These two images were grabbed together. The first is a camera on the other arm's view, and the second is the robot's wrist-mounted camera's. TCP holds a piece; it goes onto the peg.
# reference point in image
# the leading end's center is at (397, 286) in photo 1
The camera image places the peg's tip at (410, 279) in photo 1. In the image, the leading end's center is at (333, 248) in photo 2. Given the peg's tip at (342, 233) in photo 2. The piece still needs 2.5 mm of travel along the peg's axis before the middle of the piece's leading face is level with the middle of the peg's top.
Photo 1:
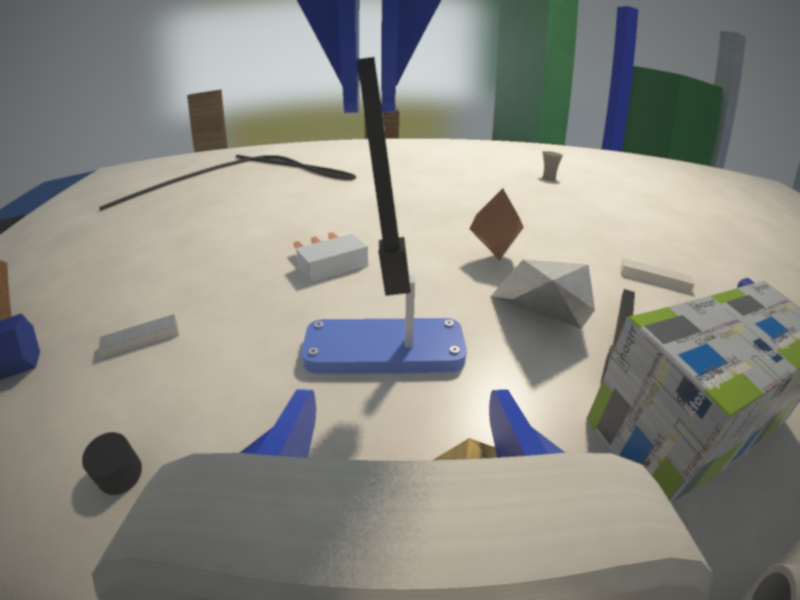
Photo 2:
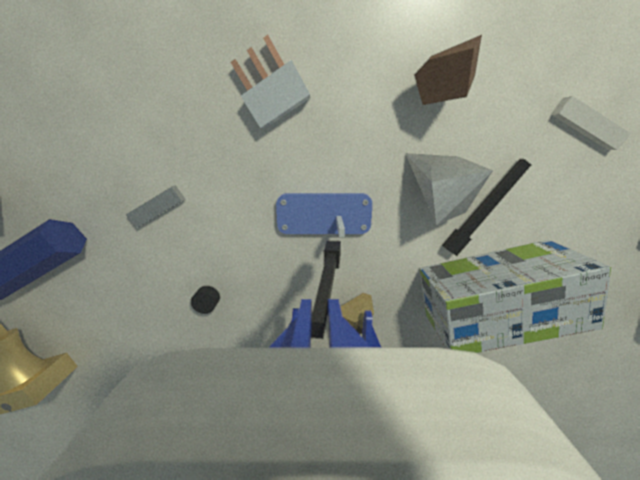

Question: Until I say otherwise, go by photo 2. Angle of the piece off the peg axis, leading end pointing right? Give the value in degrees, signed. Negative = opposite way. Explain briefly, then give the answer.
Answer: Leading end at (333, 248)
50 mm back along its center line: (325, 289)
If it were straight, that would be at (338, 290)
The difference has a component of 13.2 px left
At about 2.18 px/mm, that's 13.2 / 2.18 = 6.1 mm
Its tail end leans asin(6.1 / 50) = 7° that way, so its leading end points right
=> +7

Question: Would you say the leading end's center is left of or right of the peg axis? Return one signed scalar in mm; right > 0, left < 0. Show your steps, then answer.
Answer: Leading end at (333, 248), peg at (342, 233)
Gap along the axis ≈ 2.5 mm
Pushed straight on, it lands at (333, 247)
Its miss has a component of 10.9 px left
Scale that way ≈ 1.58 px/mm
Offset = 10.9 / 1.58 = 6.9 mm
=> -6.9

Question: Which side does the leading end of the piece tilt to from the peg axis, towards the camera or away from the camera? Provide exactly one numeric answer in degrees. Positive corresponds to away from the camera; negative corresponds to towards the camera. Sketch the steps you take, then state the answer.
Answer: Leading end at (333, 248)
50 mm back along its center line: (325, 289)
If it were straight, that would be at (338, 290)
The difference has a component of 2.5 px towards the camera
At about 1.91 px/mm, that's 2.5 / 1.91 = 1.3 mm
Its tail end leans asin(1.3 / 50) = 1° that way, so its leading end points away from the camera
=> +1

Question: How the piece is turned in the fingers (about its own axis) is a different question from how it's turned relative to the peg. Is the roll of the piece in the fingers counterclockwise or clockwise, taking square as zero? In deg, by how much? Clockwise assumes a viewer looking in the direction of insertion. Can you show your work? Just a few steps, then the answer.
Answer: Across its leading end, its midline runs from (326, 248) to (340, 249)
Square in the fingers, that would run from (326, 248) to (340, 249)
So it's rolled about 0°
=> 0 degrees

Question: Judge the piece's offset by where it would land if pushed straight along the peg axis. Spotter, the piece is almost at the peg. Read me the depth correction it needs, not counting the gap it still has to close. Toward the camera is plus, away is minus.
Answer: +8.5 mm
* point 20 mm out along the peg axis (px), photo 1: (411, 231)
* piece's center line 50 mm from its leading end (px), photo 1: (378, 149)
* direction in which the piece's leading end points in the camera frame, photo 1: [0.11, 0.83, 0.55]
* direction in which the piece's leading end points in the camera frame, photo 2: [0.12, -0.34, 0.93]
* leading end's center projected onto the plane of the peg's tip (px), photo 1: (397, 292)

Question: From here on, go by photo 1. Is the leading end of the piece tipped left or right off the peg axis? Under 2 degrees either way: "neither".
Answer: right

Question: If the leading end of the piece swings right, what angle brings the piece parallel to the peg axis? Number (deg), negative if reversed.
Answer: -7
